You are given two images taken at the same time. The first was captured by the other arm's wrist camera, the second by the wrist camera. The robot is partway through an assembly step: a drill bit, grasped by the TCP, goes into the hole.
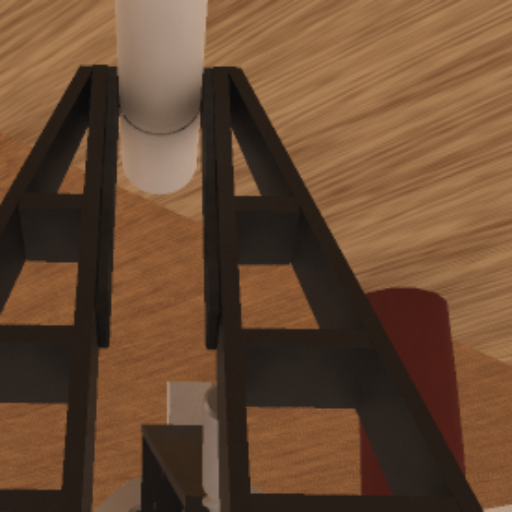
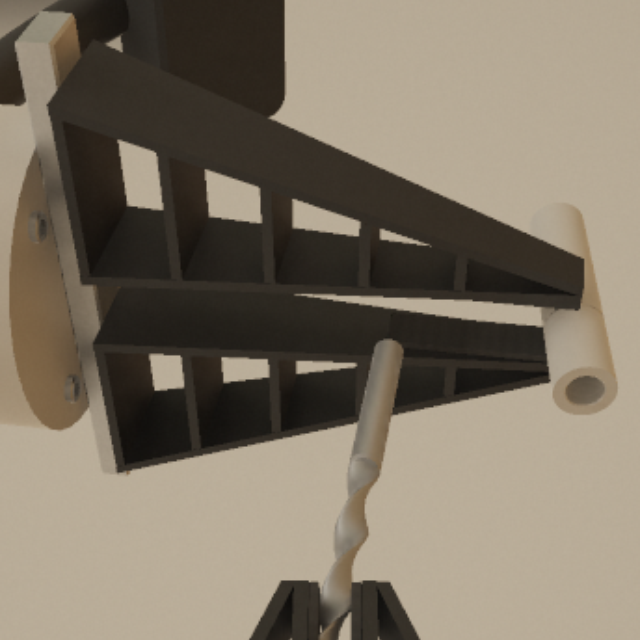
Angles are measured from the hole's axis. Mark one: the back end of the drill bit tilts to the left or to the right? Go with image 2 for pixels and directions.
left
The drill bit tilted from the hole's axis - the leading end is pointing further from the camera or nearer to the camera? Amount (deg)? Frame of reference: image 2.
2.6 degrees further
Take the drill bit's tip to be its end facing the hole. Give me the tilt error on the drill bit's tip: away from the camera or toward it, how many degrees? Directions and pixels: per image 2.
Away from the camera, 2.6°
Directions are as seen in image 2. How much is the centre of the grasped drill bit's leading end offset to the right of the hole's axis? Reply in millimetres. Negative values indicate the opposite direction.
-28.9
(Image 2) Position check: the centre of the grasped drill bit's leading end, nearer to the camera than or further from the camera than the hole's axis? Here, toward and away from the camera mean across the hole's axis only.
Nearer
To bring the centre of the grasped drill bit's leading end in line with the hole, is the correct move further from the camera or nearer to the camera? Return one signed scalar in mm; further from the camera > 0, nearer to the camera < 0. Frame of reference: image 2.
+12.3
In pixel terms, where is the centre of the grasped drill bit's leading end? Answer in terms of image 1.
(222, 400)
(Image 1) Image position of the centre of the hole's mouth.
(159, 160)
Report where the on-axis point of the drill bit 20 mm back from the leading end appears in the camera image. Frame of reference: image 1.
(219, 465)
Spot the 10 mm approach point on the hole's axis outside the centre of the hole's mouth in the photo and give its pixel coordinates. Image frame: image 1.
(159, 193)
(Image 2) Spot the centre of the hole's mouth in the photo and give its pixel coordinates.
(585, 391)
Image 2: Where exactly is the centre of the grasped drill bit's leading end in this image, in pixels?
(389, 349)
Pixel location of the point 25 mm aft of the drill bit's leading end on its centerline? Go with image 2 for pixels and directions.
(366, 460)
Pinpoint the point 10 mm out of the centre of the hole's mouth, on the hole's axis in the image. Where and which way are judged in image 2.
(592, 436)
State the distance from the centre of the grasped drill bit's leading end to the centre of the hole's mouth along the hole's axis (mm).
0.4
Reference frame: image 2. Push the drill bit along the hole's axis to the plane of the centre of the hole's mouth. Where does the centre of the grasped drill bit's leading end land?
(389, 347)
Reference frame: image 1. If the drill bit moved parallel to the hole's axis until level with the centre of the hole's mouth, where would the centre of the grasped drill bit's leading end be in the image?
(222, 399)
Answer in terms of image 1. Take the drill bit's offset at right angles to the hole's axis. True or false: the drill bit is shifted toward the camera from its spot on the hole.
True
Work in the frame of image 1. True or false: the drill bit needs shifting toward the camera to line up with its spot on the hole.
False
